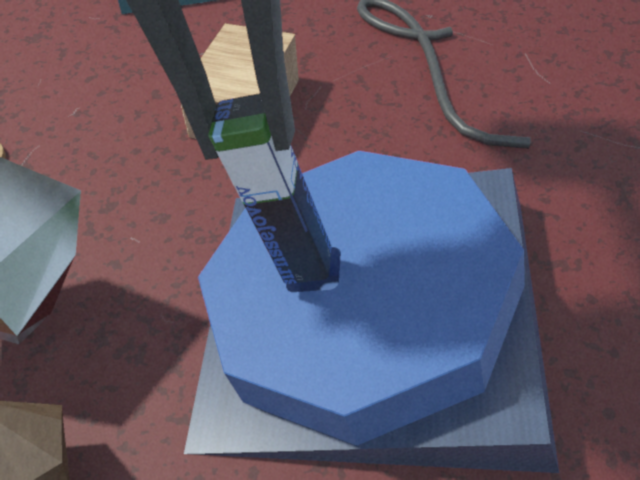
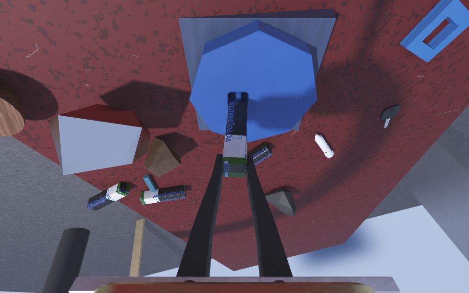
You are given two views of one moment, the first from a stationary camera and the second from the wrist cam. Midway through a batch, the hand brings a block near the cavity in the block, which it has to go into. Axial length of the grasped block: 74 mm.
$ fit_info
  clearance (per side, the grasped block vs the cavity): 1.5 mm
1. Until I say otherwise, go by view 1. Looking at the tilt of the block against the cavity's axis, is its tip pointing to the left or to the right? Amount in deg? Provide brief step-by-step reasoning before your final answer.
Tip at (307, 263)
50 mm back along its center line: (264, 169)
If it were straight, that would be at (271, 169)
The difference has a component of 6.4 px to the left
At about 3.05 px/mm, that's 6.4 / 3.05 = 2.1 mm
Its rear end leans asin(2.1 / 50) = 2° that way, so its tip points to the right
=> right, 2°
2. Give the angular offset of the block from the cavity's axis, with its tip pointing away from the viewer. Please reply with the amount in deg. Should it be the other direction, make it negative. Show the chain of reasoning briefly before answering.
Tip at (307, 263)
50 mm back along its center line: (264, 169)
If it were straight, that would be at (271, 169)
The difference has a component of 3.4 px away from the viewer
At about 2.0 px/mm, that's 3.4 / 2.0 = 1.7 mm
Its rear end leans asin(1.7 / 50) = 2° that way, so its tip points toward the viewer
=> -2
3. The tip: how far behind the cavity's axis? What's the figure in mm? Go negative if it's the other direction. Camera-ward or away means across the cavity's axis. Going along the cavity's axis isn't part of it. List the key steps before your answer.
View 1: tip at (307, 263), cavity at (313, 269)
View 2: tip at (237, 109), cavity at (237, 101)
Let g be the gap along the axis, d the offset away from view 1's camera, and s the offset to the right in view 1
s ≈ -1.4 mm
In view 1 it looks 2.7 mm out along the axis: 0.65 g + 0.76 d = 2.7
In view 2 it looks 8.2 mm out along the axis: 0.6 g - 0.75 d - 0.26 s = 8.2
Solving: g = 8.5 mm, d = -3.7 mm
=> -3.7
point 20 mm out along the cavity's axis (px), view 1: (301, 236)
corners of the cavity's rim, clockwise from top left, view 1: (290, 250), (341, 246), (338, 289), (285, 293)
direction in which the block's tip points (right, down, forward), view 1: [0.27, 0.65, 0.71]
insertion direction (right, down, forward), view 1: [0.22, 0.64, 0.74]
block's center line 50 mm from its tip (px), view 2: (235, 147)
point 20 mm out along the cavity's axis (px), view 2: (238, 114)
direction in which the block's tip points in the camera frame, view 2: [0.05, -0.75, 0.66]
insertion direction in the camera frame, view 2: [0.00, -0.76, 0.65]
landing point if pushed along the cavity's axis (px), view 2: (237, 104)
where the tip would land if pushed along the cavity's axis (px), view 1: (312, 277)
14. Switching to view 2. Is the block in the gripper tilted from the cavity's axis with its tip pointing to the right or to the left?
right
